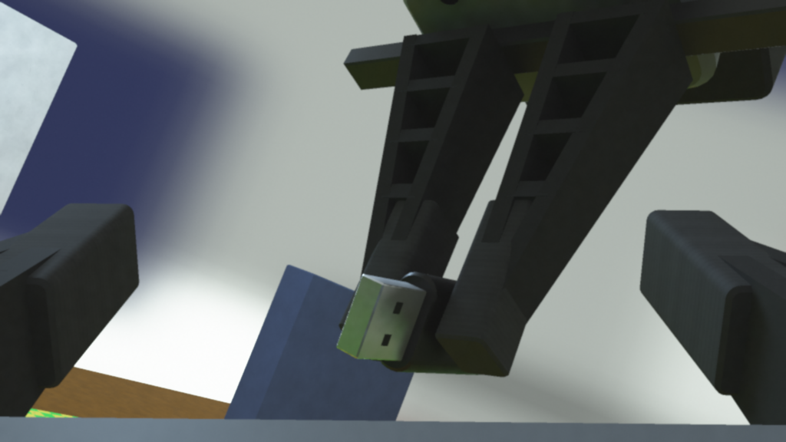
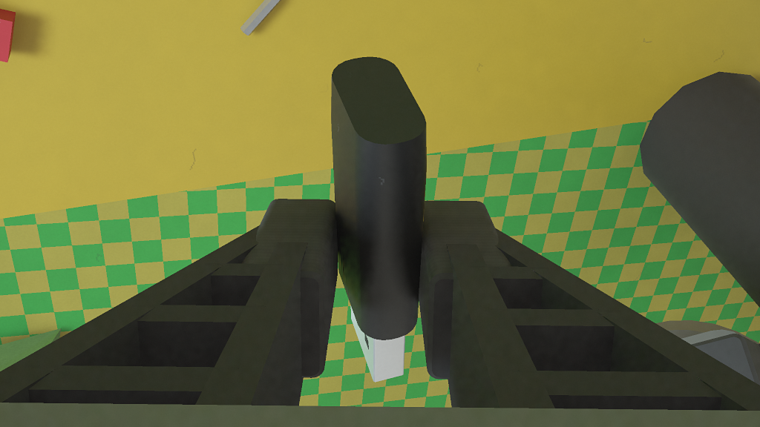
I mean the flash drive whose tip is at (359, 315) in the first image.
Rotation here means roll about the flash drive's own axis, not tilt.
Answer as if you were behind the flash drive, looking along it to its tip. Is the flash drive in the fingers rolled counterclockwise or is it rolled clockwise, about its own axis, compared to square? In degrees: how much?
counterclockwise, 17 degrees

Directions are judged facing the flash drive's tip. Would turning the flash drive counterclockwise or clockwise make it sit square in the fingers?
counterclockwise

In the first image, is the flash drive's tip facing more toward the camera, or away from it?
toward
